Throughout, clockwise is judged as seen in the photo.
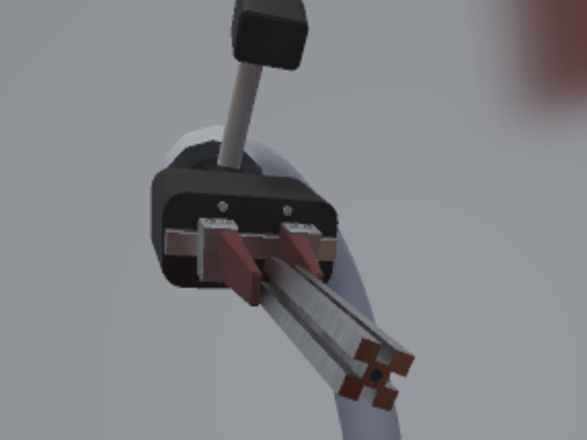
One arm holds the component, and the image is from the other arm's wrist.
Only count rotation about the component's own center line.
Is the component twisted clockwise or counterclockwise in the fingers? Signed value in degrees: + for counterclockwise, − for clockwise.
-19
